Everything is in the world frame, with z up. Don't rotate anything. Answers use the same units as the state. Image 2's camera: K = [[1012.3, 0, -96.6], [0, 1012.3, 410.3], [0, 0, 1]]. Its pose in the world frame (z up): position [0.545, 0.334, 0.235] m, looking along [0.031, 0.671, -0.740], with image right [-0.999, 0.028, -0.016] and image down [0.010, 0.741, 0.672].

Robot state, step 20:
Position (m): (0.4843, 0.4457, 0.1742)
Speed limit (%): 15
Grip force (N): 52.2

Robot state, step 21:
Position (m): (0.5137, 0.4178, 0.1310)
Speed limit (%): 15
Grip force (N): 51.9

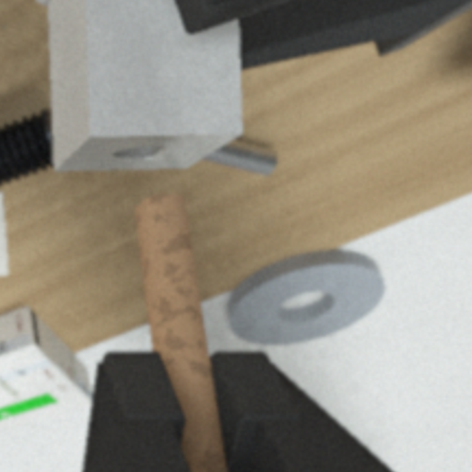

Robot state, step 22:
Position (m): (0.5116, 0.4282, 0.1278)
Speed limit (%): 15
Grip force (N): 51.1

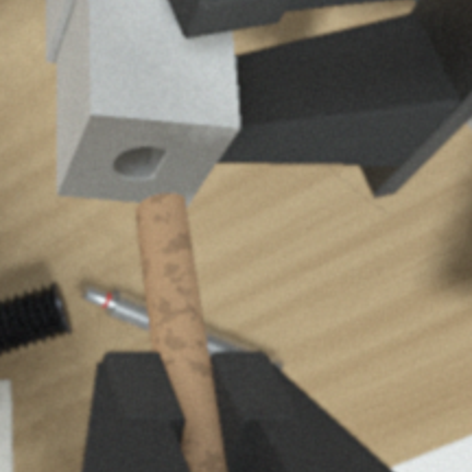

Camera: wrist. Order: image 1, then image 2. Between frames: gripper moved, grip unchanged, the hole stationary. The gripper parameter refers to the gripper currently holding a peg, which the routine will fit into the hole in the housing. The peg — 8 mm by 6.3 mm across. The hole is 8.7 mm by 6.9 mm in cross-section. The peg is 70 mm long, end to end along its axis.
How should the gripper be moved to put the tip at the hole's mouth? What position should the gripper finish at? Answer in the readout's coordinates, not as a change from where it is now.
(0.5136, 0.4252, 0.1194)

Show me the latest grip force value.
51.1 N
